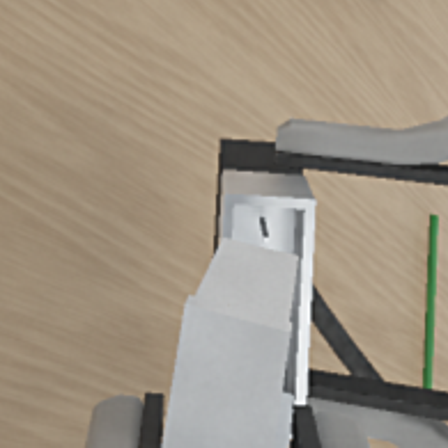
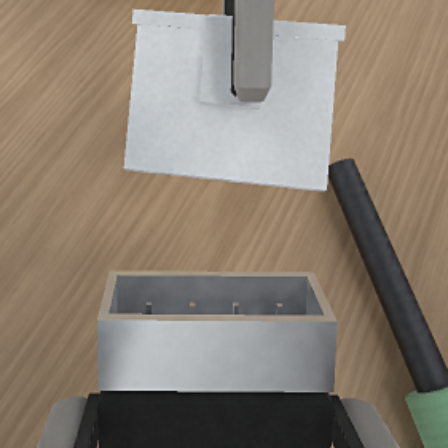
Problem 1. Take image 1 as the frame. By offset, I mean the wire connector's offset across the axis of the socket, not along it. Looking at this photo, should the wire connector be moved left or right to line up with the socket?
It should be moved right.

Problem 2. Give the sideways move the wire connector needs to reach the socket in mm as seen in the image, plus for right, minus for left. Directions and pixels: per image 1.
+3.5 mm

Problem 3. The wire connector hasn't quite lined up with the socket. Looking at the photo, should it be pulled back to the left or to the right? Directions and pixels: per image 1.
It should be pulled back to the right.

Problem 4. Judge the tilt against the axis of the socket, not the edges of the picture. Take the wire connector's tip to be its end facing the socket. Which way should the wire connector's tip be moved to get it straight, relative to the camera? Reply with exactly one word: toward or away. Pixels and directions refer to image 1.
toward

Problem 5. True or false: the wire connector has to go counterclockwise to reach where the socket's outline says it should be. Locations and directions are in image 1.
True.

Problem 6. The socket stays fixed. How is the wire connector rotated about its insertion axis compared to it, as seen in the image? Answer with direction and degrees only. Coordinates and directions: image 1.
clockwise 6 degrees

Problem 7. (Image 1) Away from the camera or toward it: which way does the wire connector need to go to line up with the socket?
away

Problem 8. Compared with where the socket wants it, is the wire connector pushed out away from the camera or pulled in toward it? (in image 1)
Pulled in

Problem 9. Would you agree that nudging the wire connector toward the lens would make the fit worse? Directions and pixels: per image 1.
Yes

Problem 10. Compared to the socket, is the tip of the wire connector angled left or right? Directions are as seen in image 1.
Right.

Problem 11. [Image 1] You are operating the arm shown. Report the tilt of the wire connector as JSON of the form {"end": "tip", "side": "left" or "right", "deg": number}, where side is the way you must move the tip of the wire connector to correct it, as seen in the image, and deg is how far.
{"end": "tip", "side": "left", "deg": 9}

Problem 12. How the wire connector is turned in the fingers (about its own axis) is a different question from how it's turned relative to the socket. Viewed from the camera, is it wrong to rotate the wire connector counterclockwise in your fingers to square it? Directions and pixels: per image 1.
No
